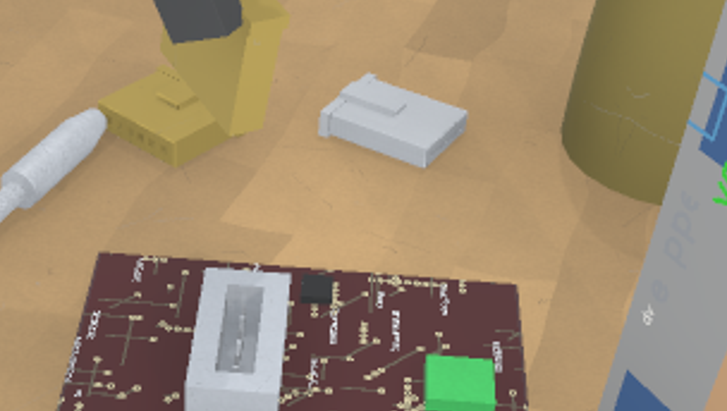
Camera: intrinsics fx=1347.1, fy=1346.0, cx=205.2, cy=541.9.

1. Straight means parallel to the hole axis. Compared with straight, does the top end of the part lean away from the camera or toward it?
toward
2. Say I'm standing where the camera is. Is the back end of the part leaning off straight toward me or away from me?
Toward
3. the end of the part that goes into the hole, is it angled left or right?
left
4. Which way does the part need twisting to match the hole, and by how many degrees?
Clockwise, 35°
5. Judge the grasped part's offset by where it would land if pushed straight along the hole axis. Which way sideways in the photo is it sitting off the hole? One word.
left
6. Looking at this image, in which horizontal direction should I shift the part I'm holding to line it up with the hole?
To the right.
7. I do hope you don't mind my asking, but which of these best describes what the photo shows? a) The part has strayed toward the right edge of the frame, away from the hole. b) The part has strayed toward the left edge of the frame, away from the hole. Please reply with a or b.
b
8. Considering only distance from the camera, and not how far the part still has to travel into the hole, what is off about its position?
It is too far from the camera
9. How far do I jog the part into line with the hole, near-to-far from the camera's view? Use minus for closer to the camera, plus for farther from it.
-17.9 mm
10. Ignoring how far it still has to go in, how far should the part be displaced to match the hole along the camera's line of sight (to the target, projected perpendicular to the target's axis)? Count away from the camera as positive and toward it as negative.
-17.9 mm
